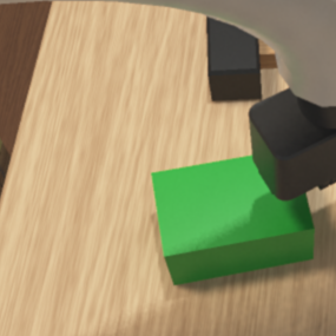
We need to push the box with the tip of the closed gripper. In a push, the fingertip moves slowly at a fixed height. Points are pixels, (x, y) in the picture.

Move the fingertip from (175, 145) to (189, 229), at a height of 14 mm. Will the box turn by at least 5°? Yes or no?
Yes

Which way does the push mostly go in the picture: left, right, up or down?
down
